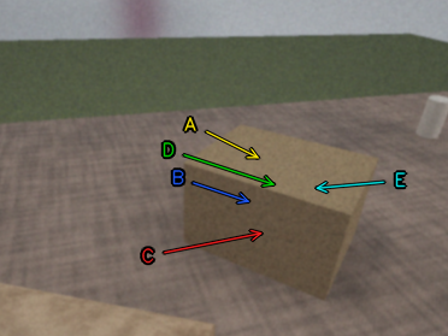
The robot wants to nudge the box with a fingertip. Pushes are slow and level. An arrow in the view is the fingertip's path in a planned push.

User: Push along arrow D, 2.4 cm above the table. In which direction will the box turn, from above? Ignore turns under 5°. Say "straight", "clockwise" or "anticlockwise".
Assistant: clockwise
